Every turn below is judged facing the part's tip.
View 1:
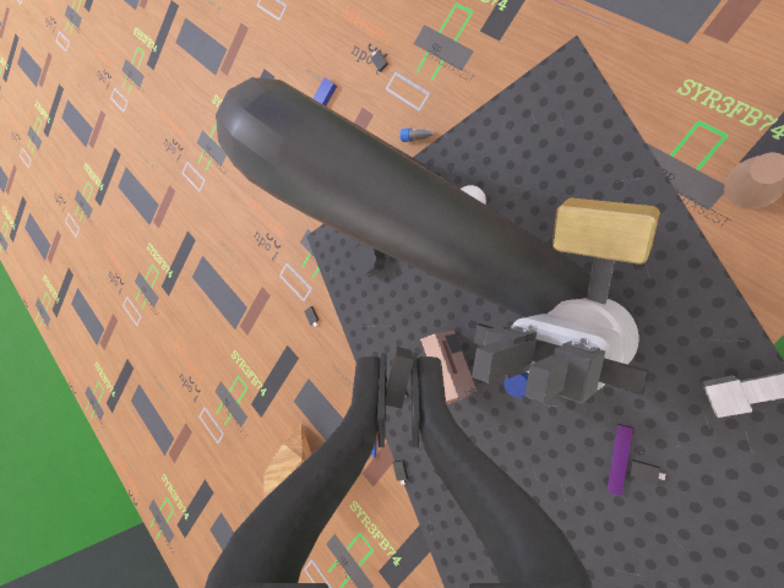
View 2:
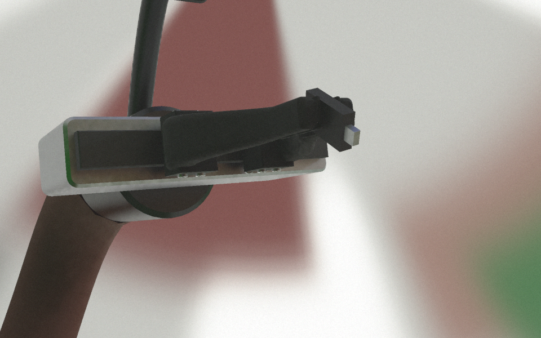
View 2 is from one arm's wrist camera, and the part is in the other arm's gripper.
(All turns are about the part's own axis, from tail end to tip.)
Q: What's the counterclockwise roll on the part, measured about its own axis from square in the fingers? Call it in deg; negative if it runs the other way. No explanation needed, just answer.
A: 14
